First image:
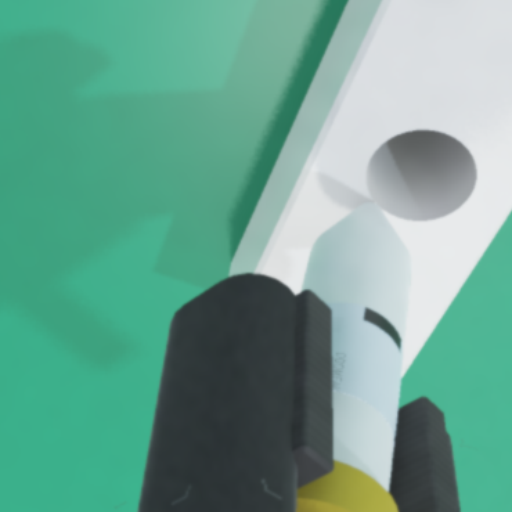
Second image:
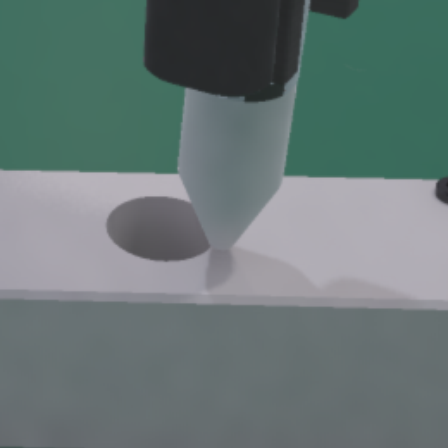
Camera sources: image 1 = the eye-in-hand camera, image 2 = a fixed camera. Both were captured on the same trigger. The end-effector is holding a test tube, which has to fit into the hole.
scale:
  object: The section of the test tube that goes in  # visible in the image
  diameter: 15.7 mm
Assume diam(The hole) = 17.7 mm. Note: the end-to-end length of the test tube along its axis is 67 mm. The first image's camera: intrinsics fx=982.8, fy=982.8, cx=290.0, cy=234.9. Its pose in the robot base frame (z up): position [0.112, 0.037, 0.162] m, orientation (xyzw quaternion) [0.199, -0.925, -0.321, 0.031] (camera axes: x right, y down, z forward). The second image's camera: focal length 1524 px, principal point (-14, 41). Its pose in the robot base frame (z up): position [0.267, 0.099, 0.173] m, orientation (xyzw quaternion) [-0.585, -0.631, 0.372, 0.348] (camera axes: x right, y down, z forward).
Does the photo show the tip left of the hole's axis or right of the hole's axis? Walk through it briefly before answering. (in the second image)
Tip at (221, 241), hole at (161, 227)
Gap along the axis ≈ 1.2 mm
Pushed straight in, it lands at (220, 248)
Its miss has a component of 60.4 px right
Scale that way ≈ 6.42 px/mm
Offset = 60.4 / 6.42 = 9.4 mm
So: right
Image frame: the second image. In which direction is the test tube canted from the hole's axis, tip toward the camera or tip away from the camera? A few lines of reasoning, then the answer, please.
If it were straight, the test tube would be seen about 54° from end-on
It's seen about 49° from end-on
Its tail end leans 54 - 49 = 5° toward the camera, so its tip points away from the camera
So: away
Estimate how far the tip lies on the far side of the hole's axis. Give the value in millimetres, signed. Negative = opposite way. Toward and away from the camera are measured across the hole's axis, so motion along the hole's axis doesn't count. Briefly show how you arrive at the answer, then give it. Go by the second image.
The second image: tip at (221, 241), hole at (161, 227)
The first image: tip at (369, 212), hole at (421, 177)
Let g be the gap along the axis, d the offset away from the second image's camera, and s the offset to the right in the second image
s ≈ 9.4 mm
In the second image it looks -1.4 mm out along the axis: 0.82 g + 0.58 d - 0.01 s = -1.4
In the first image it looks -8.6 mm across the axis (right is positive): 0.81 d - 0.58 s = -8.6
Solving: g = 1.2 mm, d = -3.9 mm
So: -3.9
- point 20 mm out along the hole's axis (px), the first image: (425, 255)
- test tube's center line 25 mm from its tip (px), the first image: (352, 310)
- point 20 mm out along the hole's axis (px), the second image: (169, 120)
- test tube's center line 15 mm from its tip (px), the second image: (230, 166)
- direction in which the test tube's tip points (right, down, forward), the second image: [-0.01, 0.83, 0.56]
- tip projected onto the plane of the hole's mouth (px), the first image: (369, 207)
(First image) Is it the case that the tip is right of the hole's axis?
no
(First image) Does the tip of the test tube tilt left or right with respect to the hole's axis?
right
